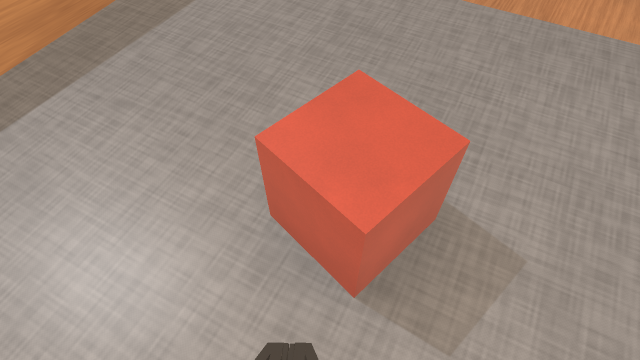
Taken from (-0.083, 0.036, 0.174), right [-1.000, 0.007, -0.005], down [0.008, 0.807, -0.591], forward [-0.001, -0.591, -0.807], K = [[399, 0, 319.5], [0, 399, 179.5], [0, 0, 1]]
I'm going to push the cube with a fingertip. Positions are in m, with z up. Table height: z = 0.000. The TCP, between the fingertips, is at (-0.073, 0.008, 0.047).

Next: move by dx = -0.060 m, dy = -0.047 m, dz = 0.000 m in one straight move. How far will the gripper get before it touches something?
All the way

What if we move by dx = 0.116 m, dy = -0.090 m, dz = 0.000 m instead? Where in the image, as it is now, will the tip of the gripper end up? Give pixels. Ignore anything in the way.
(29, 132)

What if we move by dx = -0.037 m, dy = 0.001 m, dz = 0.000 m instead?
(414, 357)
